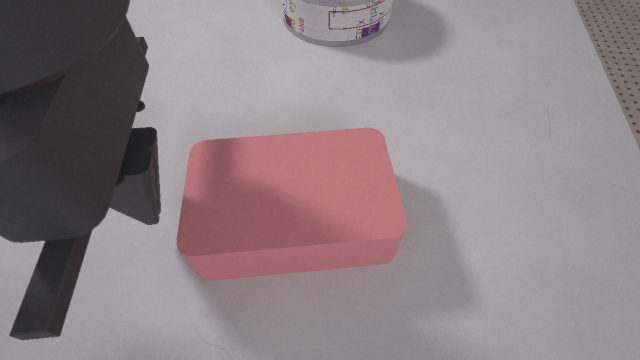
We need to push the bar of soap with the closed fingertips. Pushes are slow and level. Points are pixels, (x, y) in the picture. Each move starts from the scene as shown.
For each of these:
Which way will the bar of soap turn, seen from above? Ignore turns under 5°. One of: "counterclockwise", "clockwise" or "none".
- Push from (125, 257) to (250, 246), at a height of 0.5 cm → counterclockwise
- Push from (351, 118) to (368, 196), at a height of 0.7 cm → clockwise
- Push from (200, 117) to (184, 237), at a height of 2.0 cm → counterclockwise
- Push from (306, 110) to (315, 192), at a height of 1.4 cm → clockwise
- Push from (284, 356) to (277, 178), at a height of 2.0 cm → clockwise
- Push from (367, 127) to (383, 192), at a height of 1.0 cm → clockwise
